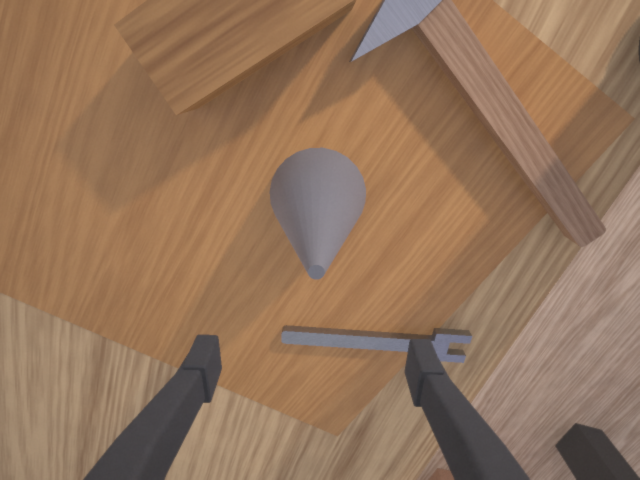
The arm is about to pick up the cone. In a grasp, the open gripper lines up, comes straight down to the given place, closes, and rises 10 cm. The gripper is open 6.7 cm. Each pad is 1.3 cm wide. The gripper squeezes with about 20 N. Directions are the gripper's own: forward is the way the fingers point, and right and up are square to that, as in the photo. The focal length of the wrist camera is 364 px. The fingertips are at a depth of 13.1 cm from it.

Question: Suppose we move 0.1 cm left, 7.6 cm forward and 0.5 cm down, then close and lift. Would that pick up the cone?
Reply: Yes

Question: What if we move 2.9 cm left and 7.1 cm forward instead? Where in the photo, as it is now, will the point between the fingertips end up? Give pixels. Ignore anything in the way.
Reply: (262, 259)

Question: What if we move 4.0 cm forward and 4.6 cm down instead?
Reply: (313, 369)
